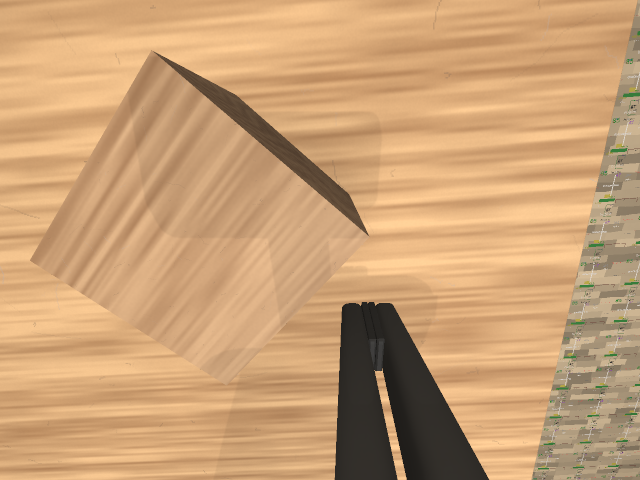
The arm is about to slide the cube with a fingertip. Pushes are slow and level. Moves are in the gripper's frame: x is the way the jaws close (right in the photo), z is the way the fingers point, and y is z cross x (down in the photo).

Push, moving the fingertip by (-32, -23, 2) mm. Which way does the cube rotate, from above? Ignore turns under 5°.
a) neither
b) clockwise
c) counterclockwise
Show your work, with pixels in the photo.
The push goes from (367, 316) to (271, 256).
In the photo, it goes mostly left.
The center of mass is at (232, 218). Projected to the push's height, it's at (222, 226).
The push's line passes through the center of mass.
Pushing left, through the center of mass, slides it with almost no turn.
Answer: a

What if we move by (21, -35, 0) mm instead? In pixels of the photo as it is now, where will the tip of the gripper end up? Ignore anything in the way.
(442, 219)

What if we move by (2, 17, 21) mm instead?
(363, 318)

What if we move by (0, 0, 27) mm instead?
(358, 276)

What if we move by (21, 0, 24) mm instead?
(408, 279)
